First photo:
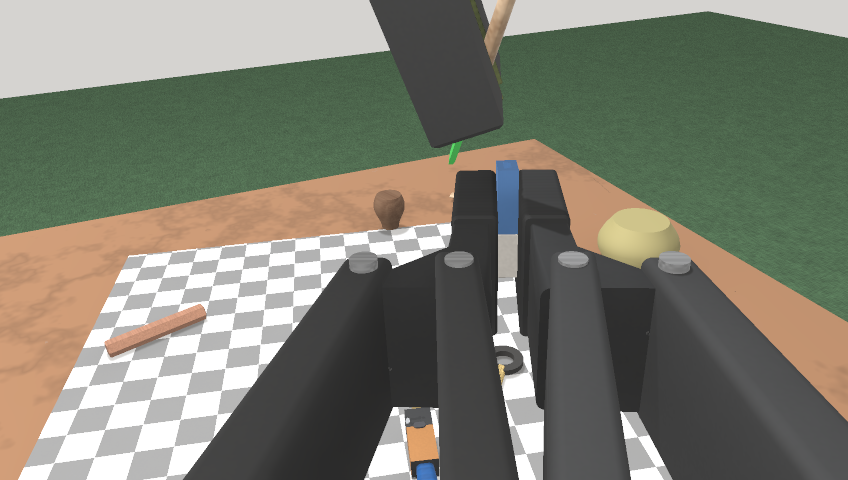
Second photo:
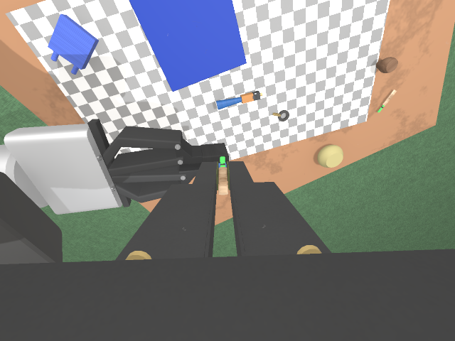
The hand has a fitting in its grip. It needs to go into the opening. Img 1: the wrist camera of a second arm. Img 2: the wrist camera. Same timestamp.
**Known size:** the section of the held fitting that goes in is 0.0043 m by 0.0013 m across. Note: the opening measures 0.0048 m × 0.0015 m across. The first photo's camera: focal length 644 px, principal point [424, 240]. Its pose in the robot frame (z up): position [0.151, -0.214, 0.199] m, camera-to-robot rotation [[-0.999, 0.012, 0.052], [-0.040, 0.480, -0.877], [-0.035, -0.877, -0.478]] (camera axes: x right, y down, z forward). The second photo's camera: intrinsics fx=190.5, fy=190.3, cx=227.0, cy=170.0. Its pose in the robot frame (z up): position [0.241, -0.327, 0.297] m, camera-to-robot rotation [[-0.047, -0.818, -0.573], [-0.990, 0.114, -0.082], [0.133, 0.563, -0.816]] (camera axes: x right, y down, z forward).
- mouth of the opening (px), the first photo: [507, 165]
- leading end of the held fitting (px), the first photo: [451, 161]
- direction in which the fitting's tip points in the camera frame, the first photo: [-0.27, 0.78, 0.56]
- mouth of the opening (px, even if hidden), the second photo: [222, 167]
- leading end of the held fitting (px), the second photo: [222, 156]
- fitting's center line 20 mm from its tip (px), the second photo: [222, 174]
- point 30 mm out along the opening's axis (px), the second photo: [230, 186]
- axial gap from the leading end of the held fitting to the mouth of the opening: 1 mm
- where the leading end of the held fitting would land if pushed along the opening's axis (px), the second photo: [222, 156]
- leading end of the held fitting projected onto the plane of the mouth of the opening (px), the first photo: [451, 166]

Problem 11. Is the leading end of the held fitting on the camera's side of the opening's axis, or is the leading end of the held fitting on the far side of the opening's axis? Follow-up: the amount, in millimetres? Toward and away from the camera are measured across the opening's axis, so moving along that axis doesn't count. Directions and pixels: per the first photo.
0 mm

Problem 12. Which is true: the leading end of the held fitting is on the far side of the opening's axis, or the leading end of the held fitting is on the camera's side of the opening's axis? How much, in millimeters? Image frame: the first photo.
0 mm

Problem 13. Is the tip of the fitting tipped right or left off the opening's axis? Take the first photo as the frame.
left

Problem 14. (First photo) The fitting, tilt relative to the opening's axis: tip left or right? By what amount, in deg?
19° left

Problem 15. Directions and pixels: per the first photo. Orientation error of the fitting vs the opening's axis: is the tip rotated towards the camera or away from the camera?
away

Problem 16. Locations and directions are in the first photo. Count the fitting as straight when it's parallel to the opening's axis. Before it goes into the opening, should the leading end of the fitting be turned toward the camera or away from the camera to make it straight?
toward
